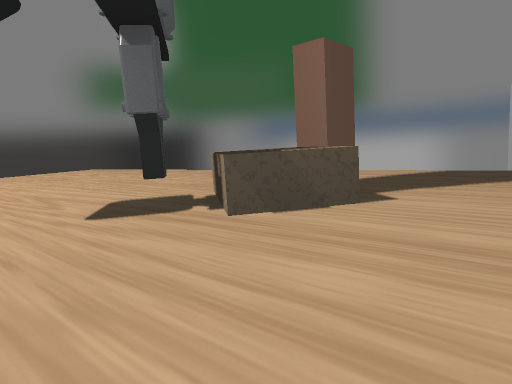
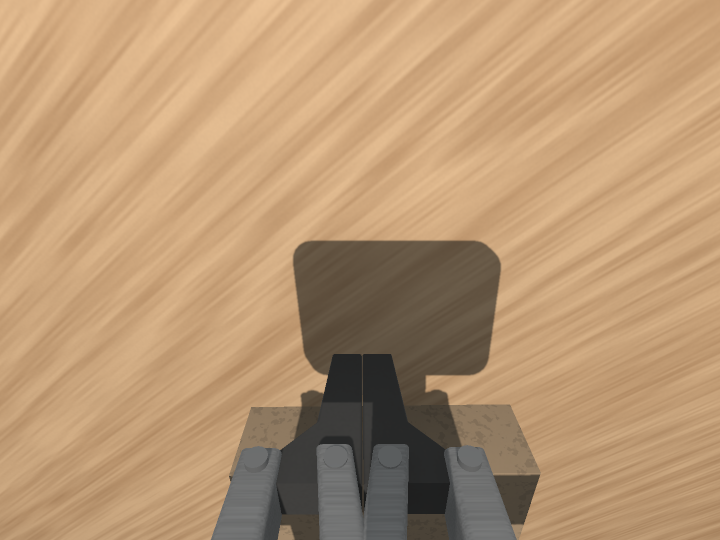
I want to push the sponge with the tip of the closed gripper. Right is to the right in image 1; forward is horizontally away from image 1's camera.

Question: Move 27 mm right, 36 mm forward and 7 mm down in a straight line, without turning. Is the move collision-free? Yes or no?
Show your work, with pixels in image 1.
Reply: Path of the gripper's tip: (155, 177) to (218, 180)
Height above the table: 15 mm to 8 mm
After 37 mm, a finger hits the sponge at (212, 152).
Answer: No
